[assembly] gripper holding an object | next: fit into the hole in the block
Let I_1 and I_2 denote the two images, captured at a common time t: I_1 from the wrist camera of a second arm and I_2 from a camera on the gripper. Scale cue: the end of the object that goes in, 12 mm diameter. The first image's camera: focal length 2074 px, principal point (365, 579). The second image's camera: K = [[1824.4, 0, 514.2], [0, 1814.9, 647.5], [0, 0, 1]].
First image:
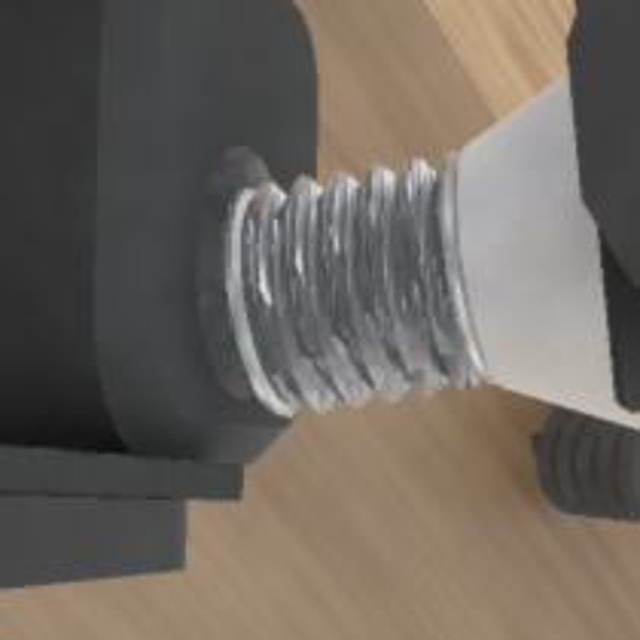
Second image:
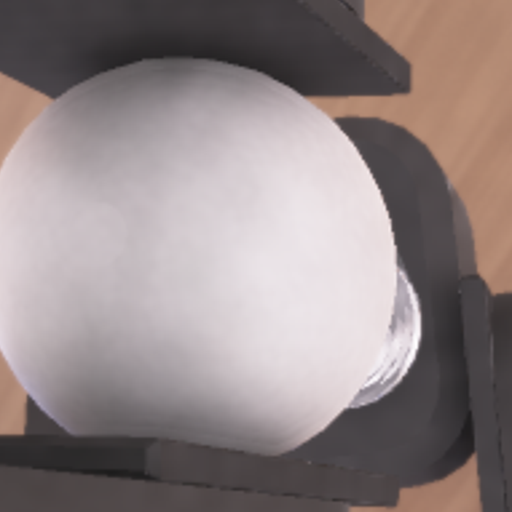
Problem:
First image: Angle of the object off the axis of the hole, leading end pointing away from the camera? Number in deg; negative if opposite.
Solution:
-3
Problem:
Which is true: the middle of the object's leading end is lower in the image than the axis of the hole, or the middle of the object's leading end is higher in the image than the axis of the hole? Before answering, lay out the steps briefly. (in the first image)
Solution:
Leading end at (259, 304), hole at (244, 272)
Gap along the axis ≈ 1.9 mm
Pushed straight in, it lands at (224, 303)
Its miss has a component of 31.2 px down in the image
Scale that way ≈ 19.48 px/mm
Offset = 31.2 / 19.48 = 1.6 mm
Final answer: lower
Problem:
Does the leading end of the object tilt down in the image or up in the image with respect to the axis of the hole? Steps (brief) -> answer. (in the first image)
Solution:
Leading end at (259, 304)
10 mm back along its center line: (449, 273)
If it were straight, that would be at (449, 304)
The difference has a component of 31.5 px up in the image
At about 20.37 px/mm, that's 31.5 / 20.37 = 1.5 mm
Its tail end leans asin(1.5 / 10) = 9° that way, so its leading end points down in the image
Final answer: down
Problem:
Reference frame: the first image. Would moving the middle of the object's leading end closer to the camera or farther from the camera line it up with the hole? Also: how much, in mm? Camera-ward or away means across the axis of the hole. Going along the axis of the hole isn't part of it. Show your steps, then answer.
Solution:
The first image: leading end at (259, 304), hole at (244, 272)
The second image: leading end at (345, 328), hole at (320, 298)
Let g be the gap along the axis, d the offset away from the first image's camera, and s the offset downward in the first image
s ≈ 1.6 mm
In the first image it looks 0.8 mm out along the axis: 0.93 g + 0.36 d = 0.8
In the second image it looks 0.8 mm across the axis (down is positive): -0.69 d - 0.73 s = 0.8
Solving: g = 2.0 mm, d = -2.9 mm
Final answer: 2.9 mm farther
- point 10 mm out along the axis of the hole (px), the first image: (427, 272)
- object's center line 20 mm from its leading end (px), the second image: (234, 286)
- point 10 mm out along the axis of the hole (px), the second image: (291, 278)
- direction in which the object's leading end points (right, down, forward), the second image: [0.25, -0.04, 0.97]
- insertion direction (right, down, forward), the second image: [0.09, -0.06, 0.99]
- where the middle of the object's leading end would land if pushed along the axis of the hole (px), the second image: (350, 331)
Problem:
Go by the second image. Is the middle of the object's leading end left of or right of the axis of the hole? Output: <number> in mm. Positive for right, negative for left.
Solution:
2.2
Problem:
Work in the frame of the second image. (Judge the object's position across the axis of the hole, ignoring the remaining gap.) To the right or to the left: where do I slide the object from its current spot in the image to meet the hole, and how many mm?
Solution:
To the left, 2.2 mm
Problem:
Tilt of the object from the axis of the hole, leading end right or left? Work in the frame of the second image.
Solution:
right
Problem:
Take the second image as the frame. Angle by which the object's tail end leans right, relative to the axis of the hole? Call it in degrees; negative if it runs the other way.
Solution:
-9
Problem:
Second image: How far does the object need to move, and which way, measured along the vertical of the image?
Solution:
2.4 mm toward the top
